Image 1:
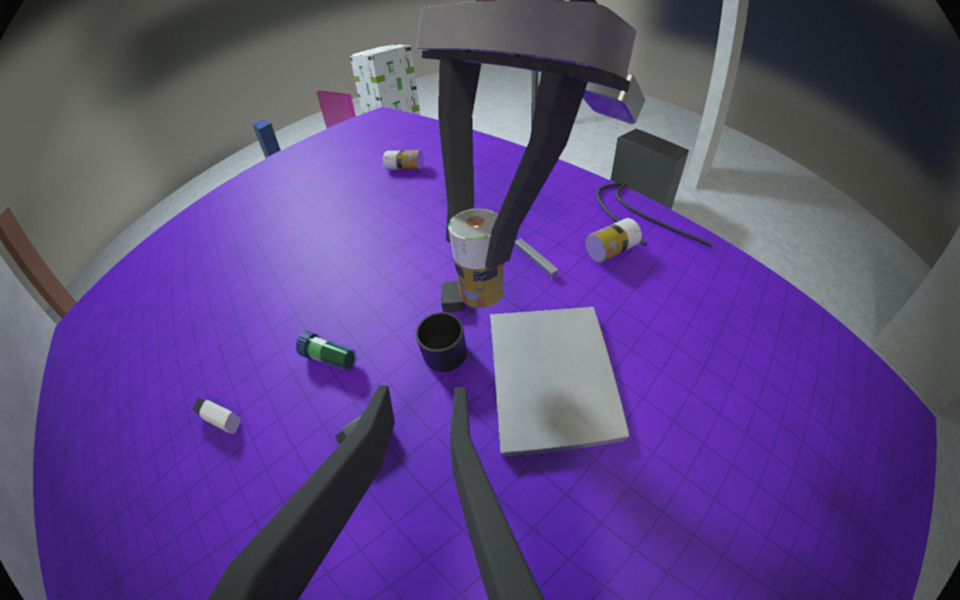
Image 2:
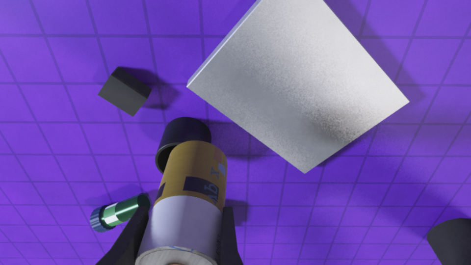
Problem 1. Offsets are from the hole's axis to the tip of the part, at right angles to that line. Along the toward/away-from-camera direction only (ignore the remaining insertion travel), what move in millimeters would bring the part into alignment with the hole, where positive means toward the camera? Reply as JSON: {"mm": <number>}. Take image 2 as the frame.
{"mm": -36}
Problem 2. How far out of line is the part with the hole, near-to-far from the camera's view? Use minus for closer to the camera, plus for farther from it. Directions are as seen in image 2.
-36 mm
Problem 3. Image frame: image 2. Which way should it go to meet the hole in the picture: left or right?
Left
